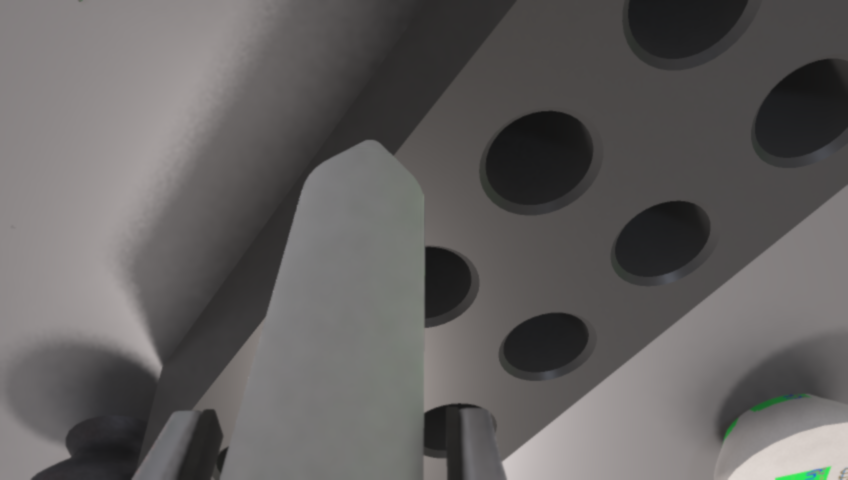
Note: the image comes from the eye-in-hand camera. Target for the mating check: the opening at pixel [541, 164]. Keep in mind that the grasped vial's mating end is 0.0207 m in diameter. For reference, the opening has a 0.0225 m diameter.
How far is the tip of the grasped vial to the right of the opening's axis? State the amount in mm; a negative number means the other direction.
-31.2

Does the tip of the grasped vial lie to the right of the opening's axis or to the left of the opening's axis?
left

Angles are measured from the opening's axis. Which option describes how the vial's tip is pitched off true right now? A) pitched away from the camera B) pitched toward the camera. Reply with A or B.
A

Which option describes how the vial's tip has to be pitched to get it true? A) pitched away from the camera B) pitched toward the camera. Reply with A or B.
B

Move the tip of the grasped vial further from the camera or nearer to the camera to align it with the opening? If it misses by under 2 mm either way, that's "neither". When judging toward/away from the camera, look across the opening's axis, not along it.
further

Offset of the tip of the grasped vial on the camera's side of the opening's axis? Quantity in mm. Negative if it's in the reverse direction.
16.0

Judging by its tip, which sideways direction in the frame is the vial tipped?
Right

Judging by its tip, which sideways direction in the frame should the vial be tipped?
Left

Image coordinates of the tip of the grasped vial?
(370, 152)

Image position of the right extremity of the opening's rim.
(595, 147)

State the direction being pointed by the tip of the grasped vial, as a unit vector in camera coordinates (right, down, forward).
[0.01, -0.60, 0.80]

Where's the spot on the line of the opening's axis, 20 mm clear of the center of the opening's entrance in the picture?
(569, 223)

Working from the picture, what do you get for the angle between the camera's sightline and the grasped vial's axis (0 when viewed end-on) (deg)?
29.5°

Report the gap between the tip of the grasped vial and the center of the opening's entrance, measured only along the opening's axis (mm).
2.4 mm

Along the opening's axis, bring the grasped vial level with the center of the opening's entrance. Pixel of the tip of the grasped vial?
(370, 145)

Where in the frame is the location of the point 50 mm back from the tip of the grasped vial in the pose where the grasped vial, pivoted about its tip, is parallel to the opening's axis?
(390, 349)
